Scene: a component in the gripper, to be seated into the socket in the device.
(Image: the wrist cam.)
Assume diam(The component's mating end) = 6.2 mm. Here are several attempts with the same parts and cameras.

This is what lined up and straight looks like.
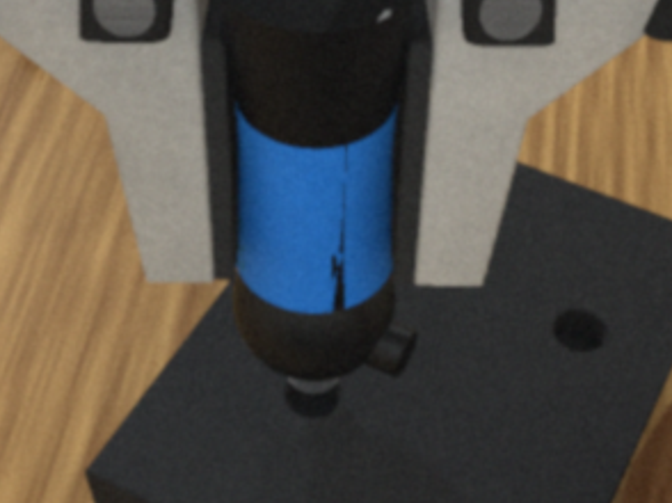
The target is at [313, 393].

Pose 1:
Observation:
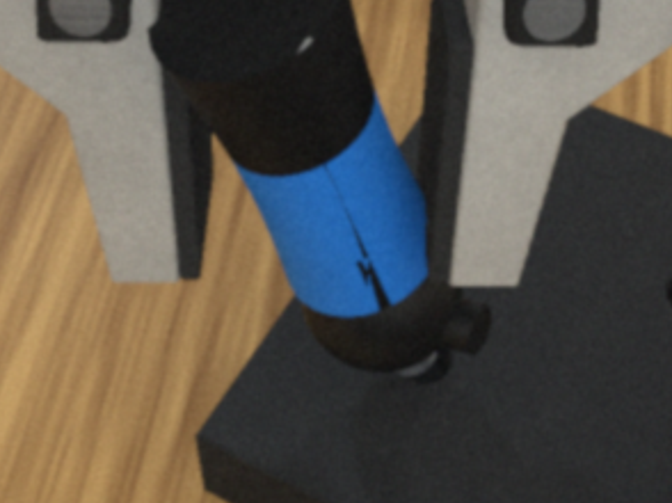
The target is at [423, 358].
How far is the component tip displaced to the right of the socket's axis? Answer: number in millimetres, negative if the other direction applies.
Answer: -1.6
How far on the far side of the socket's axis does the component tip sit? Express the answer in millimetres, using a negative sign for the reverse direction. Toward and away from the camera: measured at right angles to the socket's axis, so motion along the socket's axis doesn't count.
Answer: -0.3
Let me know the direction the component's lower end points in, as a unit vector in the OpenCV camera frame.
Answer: [0.30, 0.48, 0.82]

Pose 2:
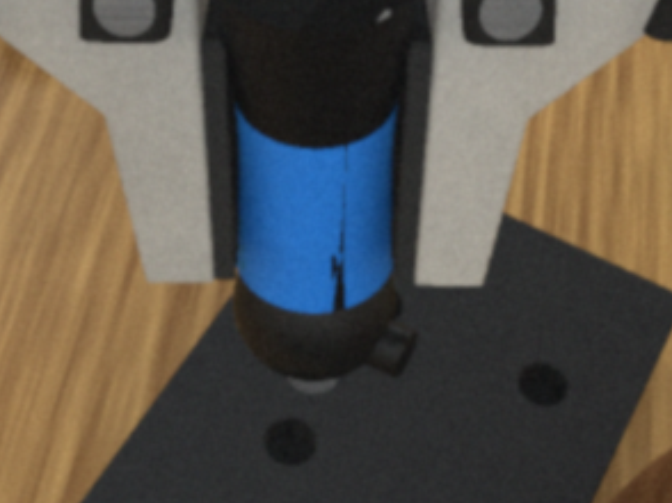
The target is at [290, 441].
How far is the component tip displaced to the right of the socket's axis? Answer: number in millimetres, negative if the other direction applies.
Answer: 1.6
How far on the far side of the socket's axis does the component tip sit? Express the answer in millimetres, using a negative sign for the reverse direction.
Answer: 2.2
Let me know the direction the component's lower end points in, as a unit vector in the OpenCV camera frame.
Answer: [0.00, 0.58, 0.82]

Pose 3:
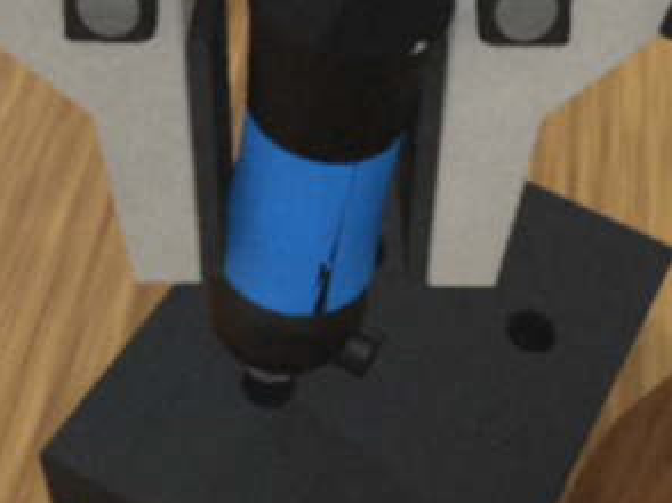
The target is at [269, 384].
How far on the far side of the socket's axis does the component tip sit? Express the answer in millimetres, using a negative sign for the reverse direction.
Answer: 0.0
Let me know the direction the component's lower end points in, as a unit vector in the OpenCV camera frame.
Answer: [-0.14, 0.52, 0.84]

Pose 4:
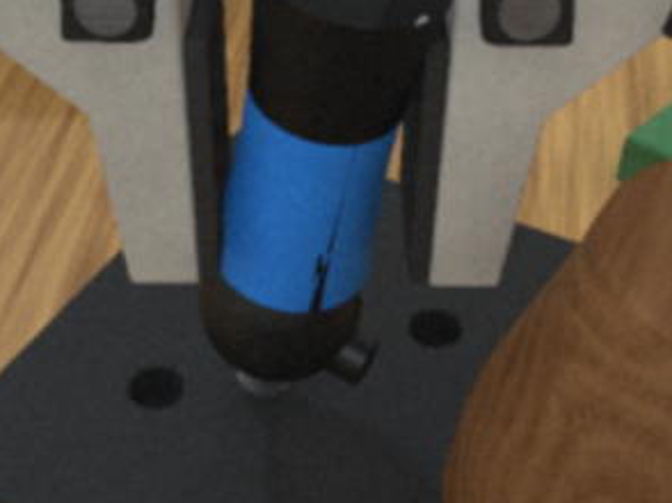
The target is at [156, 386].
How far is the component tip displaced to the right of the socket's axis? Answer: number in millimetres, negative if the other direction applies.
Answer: 12.3
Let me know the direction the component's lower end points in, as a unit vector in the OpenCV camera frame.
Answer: [-0.16, 0.59, 0.79]

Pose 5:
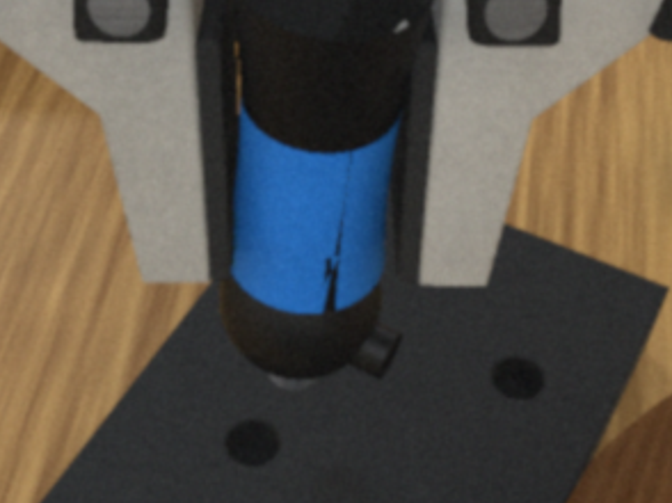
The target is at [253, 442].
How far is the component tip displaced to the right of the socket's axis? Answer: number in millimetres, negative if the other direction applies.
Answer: 5.0
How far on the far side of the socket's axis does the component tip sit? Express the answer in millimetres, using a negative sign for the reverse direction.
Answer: 3.7
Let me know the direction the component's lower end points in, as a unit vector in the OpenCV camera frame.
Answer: [-0.07, 0.56, 0.83]

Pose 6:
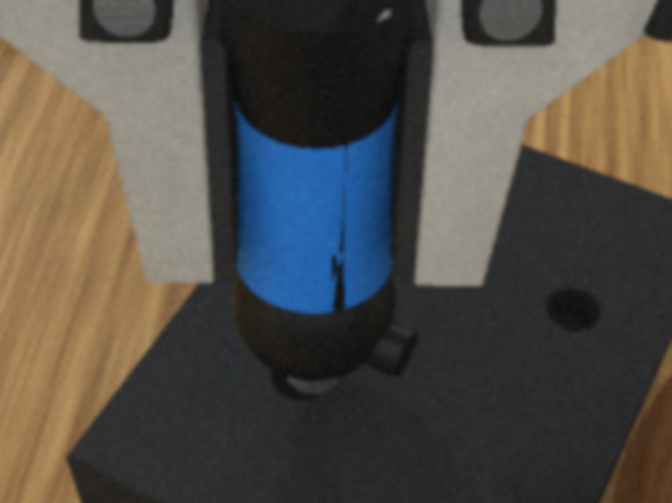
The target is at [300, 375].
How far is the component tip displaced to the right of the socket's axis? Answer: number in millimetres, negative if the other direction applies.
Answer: 1.5
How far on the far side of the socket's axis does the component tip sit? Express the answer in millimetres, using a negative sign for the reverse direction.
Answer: 0.2
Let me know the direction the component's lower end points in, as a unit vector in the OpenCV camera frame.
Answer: [0.00, 0.58, 0.82]

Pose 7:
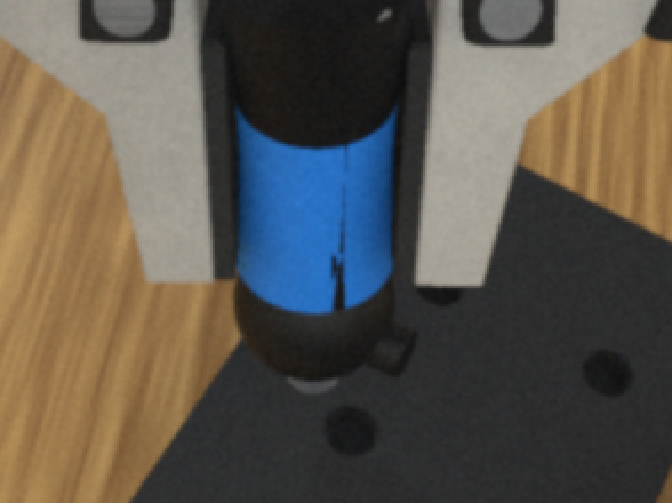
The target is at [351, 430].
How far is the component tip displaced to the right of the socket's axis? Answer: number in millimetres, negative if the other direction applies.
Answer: -6.2
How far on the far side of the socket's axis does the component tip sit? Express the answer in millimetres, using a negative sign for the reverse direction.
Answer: 2.0
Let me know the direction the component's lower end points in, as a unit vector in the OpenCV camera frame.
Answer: [0.00, 0.58, 0.82]
